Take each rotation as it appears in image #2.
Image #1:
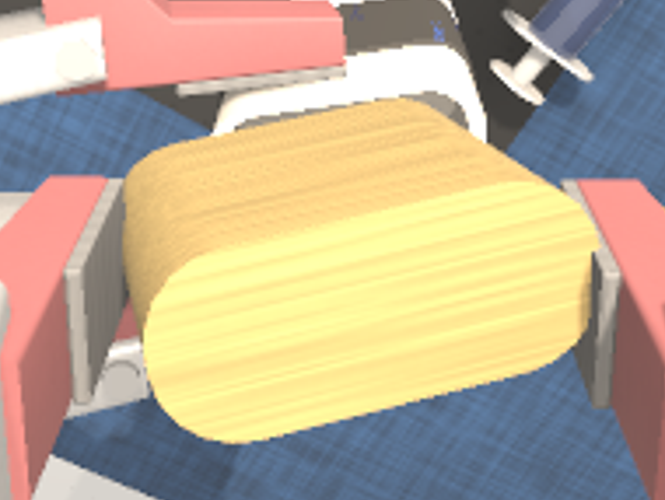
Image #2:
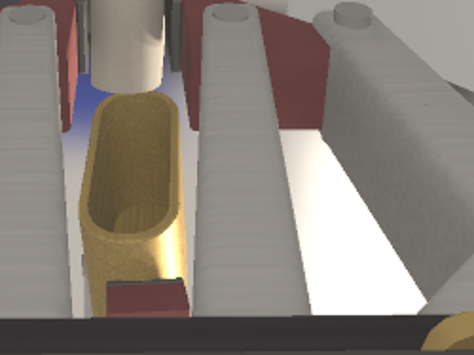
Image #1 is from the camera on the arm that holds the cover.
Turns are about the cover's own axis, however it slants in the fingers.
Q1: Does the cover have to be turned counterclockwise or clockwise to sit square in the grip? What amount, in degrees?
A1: 9° counterclockwise

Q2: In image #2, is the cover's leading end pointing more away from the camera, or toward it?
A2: toward
